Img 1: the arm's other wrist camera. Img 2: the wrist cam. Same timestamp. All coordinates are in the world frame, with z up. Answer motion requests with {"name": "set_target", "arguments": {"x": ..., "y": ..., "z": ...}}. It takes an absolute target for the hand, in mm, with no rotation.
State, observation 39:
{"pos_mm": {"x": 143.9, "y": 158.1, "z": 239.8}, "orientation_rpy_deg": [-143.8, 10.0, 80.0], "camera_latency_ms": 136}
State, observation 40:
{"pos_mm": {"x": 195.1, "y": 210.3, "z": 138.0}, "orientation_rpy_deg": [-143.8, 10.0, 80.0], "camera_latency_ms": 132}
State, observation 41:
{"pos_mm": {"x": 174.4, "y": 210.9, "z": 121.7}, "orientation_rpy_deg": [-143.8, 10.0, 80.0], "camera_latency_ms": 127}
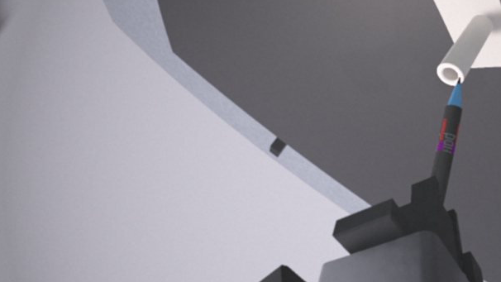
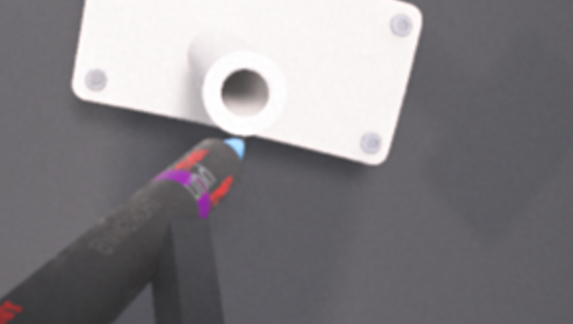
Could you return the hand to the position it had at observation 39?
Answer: {"name": "set_target", "arguments": {"x": 143.9, "y": 158.1, "z": 239.8}}
